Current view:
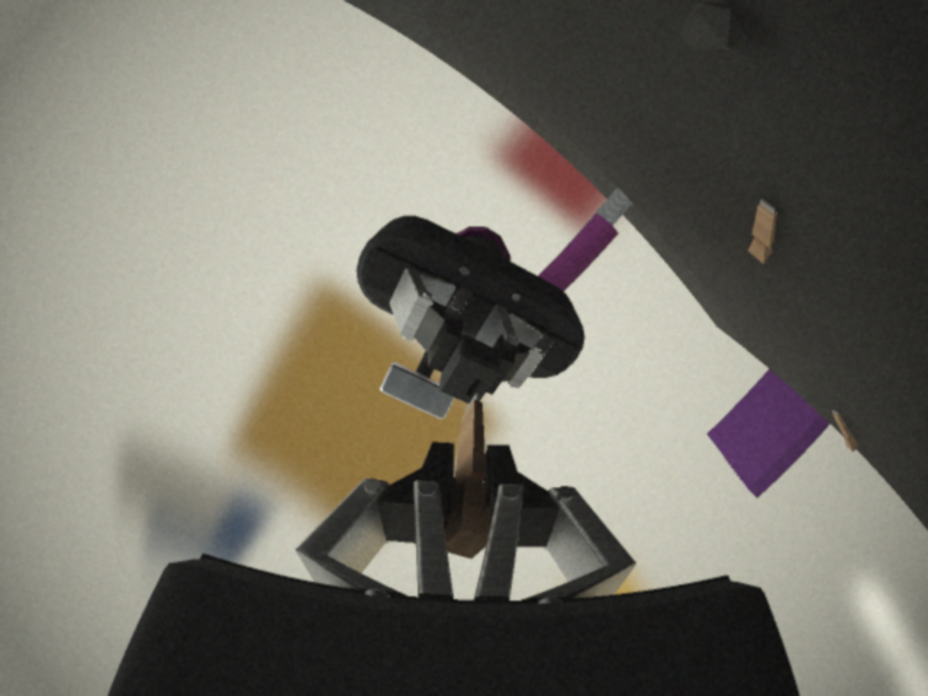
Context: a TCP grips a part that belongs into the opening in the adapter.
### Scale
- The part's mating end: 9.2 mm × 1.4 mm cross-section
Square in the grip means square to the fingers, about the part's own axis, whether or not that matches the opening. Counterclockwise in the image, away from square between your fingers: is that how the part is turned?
No

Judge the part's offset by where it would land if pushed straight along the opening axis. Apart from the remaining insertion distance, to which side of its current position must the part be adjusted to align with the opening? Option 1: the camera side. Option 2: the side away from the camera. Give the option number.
2
